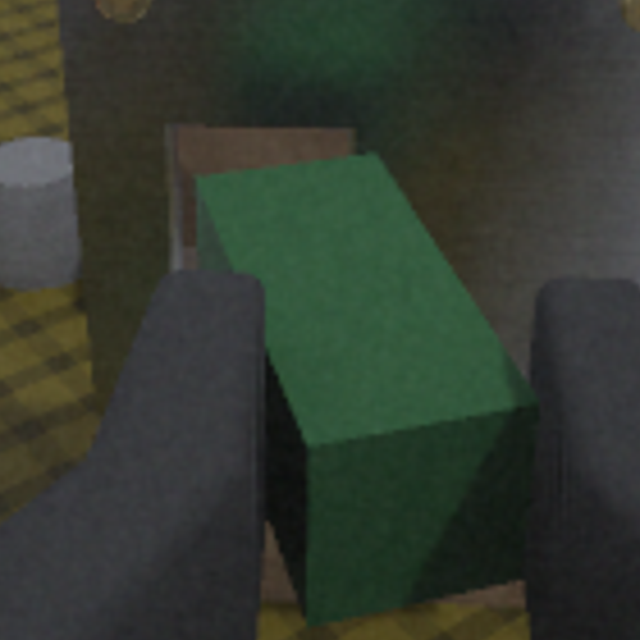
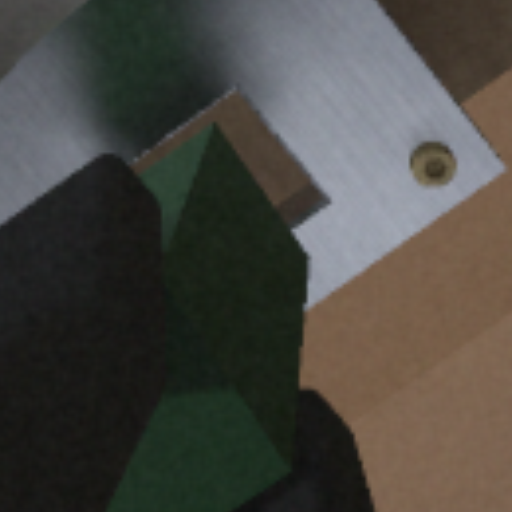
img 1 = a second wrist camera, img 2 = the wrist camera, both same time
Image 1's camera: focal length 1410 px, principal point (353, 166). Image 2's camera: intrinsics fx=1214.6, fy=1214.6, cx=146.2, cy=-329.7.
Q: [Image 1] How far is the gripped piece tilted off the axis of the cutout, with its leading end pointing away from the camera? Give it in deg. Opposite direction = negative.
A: 3
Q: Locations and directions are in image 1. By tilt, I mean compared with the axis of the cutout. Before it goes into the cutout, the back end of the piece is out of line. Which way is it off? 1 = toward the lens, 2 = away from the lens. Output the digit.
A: 1
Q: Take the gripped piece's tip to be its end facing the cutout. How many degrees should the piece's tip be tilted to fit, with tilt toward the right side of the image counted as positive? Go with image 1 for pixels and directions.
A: 17°
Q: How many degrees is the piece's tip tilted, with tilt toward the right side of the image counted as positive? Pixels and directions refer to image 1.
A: -17°
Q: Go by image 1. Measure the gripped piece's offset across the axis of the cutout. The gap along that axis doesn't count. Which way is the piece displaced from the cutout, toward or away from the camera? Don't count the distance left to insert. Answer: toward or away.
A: toward
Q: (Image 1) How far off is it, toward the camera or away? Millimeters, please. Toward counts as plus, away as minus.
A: +2 mm
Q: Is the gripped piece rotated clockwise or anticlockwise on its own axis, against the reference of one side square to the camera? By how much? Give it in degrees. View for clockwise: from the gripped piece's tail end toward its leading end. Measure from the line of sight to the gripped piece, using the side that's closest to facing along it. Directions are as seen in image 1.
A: 22° clockwise
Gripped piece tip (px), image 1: (286, 243)
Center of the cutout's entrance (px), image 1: (261, 205)
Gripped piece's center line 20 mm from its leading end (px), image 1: (359, 391)
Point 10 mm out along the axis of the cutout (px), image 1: (254, 272)
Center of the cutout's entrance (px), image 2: (221, 190)
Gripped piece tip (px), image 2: (198, 232)
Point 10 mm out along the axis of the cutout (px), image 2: (232, 253)
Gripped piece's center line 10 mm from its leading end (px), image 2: (183, 279)
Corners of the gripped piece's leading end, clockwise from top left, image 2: (90, 208), (215, 121), (310, 257), (182, 345)
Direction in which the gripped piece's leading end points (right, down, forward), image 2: [0.17, 0.06, 0.98]
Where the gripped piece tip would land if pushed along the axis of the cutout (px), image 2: (192, 181)
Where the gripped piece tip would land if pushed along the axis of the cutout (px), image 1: (290, 189)
